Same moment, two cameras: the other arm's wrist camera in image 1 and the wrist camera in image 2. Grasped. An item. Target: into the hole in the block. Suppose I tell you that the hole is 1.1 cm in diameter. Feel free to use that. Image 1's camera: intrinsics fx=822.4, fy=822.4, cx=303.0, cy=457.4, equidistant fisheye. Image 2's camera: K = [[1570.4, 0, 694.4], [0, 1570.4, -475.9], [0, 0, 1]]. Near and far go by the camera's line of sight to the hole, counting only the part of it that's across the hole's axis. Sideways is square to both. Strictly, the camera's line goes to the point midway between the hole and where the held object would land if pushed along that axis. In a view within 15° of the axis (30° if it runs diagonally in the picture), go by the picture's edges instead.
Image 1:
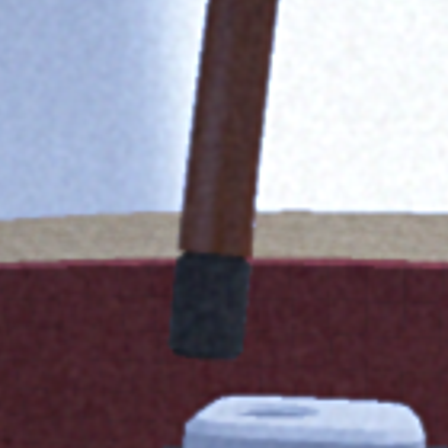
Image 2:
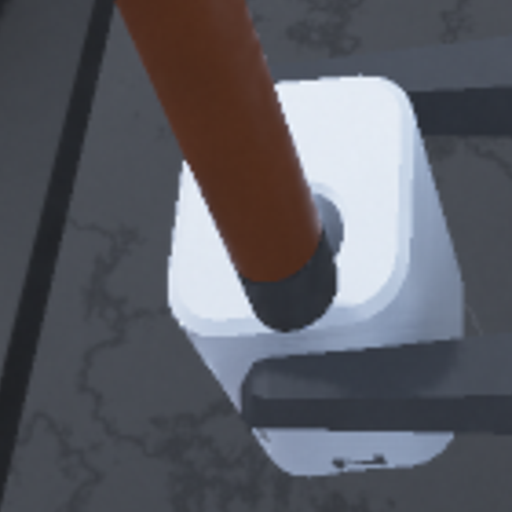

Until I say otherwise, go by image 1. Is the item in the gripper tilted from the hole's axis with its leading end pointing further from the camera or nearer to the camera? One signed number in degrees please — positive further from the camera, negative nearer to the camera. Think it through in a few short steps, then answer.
If it were straight, the item would be seen about 85° from end-on
It's seen about 84° from end-on
Its tail end leans 85 - 84 = 1° nearer to the camera, so its leading end points further from the camera
Answer: 1
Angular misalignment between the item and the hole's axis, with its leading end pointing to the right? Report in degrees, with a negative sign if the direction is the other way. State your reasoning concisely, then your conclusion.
Leading end at (204, 356)
30 mm back along its center line: (227, 131)
If it were straight, that would be at (211, 131)
The difference has a component of 15.6 px to the right
At about 7.63 px/mm, that's 15.6 / 7.63 = 2.0 mm
Its tail end leans asin(2.0 / 30) = 4° that way, so its leading end points to the left
Answer: -4
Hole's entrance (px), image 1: (272, 410)
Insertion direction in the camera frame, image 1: [-0.04, 0.98, 0.20]
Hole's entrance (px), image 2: (296, 234)
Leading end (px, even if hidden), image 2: (296, 290)
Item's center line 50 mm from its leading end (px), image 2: (203, 55)
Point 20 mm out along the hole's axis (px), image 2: (264, 165)
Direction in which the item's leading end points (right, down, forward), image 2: [0.00, 0.75, 0.66]
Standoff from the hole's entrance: 7.0 mm
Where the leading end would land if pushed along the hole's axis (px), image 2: (307, 311)
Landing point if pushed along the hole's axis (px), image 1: (203, 409)
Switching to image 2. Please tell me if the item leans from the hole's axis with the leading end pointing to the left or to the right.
Left
